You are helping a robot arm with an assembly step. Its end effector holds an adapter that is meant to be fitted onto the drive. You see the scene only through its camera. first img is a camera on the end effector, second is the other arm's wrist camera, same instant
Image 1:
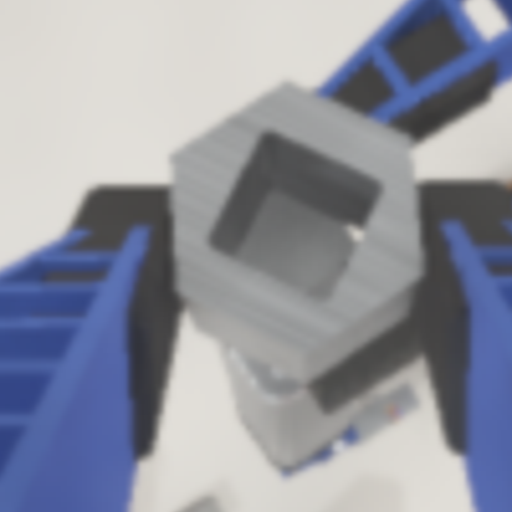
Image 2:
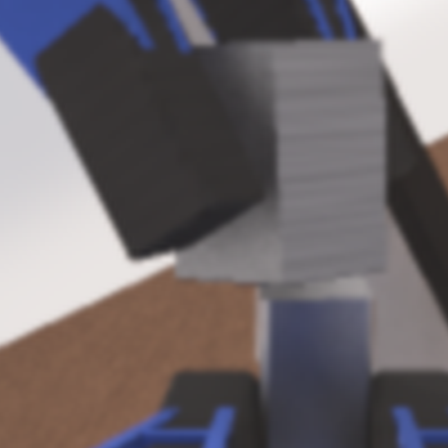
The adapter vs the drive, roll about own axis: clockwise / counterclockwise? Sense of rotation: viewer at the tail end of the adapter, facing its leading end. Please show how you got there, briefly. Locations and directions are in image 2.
Across its leading end, its midline runs from (183, 279) to (371, 253)
Matched to the drive, that would run from (171, 270) to (389, 261)
So it's rolled about 28° counterclockwise
=> counterclockwise
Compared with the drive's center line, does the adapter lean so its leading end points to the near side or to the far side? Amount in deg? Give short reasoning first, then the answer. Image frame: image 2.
If it were straight, the adapter would be seen about 79° from end-on
It's seen about 81° from end-on
Its tail end leans 81 - 79 = 2° to the far side, so its leading end points to the near side
=> near side, 2°
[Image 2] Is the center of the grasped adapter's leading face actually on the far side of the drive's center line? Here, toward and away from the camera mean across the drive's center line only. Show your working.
Image 2: leading end at (281, 266), drive at (314, 287)
Image 1: leading end at (296, 264), drive at (286, 237)
Let g be the gap along the axis, d the offset away from image 2's camera, and s the offset to the right in image 2
s ≈ -3.8 mm
In image 2 it looks 2.5 mm out along the axis: 0.98 g + 0.2 d = 2.5
In image 1 it looks 1.1 mm across the axis (right is positive): -0.87 d - 0.5 s = 1.1
Solving: g = 2.4 mm, d = 0.9 mm
=> yes
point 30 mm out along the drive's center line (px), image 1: (282, 158)
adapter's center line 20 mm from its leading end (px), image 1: (295, 225)
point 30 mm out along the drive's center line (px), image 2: (314, 16)
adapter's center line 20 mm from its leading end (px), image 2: (274, 88)
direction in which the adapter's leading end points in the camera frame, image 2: [0.03, 0.96, 0.27]
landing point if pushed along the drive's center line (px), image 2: (281, 285)
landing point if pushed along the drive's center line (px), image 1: (296, 269)
